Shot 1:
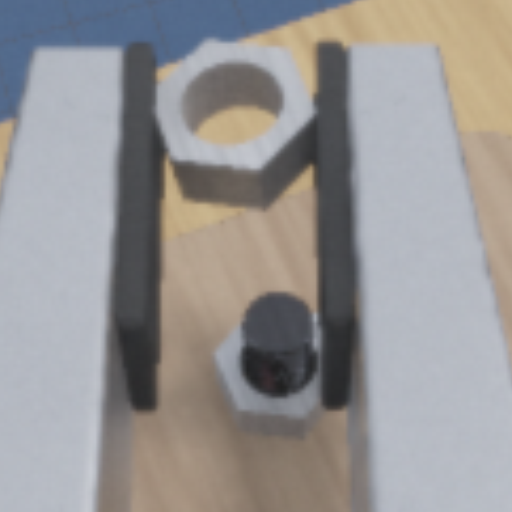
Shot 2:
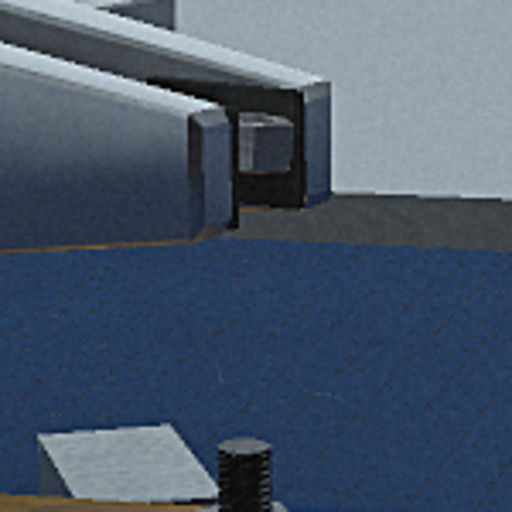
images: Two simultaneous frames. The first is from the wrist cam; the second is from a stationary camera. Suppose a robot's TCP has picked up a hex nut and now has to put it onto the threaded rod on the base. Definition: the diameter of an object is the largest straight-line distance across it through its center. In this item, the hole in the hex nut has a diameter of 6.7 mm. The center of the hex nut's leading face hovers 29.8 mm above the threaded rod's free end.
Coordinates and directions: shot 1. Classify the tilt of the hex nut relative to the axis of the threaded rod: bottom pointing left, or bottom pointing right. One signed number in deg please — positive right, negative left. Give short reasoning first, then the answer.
Bottom at (240, 148)
10 mm back along its center line: (222, 55)
If it were straight, that would be at (237, 63)
The difference has a component of 14.7 px left
At about 16.19 px/mm, that's 14.7 / 16.19 = 0.9 mm
Its tail end leans asin(0.9 / 10) = 5° that way, so its bottom points right
Final answer: 5
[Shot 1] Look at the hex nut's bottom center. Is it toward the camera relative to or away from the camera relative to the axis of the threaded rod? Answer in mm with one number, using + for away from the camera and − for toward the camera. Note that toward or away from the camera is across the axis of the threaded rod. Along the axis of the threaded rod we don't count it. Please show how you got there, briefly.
Shot 1: bottom at (240, 148), threaded rod at (278, 321)
Shot 2: bottom at (239, 165), threaded rod at (243, 446)
Let g be the gap along the axis, d the offset away from shot 1's camera, and s the offset to the right in shot 1
s ≈ -2.5 mm
In shot 1 it looks 11.5 mm out along the axis: 0.43 g + 0.9 d + 0.02 s = 11.5
In shot 2 it looks 29.4 mm out along the axis: 0.96 g - 0.16 d - 0.24 s = 29.4
Solving: g = 29.8 mm, d = -1.4 mm
Final answer: -1.4
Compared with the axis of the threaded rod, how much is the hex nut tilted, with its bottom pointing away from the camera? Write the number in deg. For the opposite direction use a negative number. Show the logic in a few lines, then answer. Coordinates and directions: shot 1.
Bottom at (240, 148)
10 mm back along its center line: (222, 55)
If it were straight, that would be at (237, 63)
The difference has a component of 8.4 px away from the camera
At about 13.35 px/mm, that's 8.4 / 13.35 = 0.6 mm
Its tail end leans asin(0.6 / 10) = 3° that way, so its bottom points toward the camera
Final answer: -3
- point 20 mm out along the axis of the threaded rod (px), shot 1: (277, 199)
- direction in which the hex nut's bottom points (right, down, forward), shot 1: [0.11, 0.60, 0.80]
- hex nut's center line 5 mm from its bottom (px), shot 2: (243, 119)
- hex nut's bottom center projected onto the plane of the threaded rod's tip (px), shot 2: (244, 438)
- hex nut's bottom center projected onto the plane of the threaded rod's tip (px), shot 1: (248, 340)
